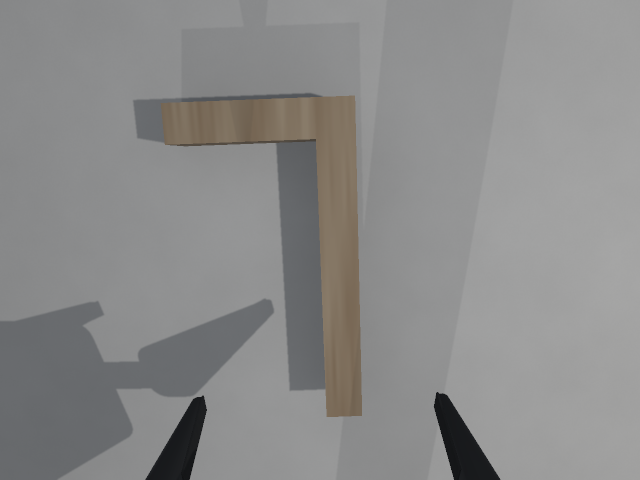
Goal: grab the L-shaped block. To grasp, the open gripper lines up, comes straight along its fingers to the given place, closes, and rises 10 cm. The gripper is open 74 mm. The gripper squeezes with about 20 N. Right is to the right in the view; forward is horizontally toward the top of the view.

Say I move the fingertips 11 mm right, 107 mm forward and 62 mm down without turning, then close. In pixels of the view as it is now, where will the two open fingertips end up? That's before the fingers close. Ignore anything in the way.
(255, 85) and (433, 82)

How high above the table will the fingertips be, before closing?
33 mm

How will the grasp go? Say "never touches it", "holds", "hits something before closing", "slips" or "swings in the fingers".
never touches it
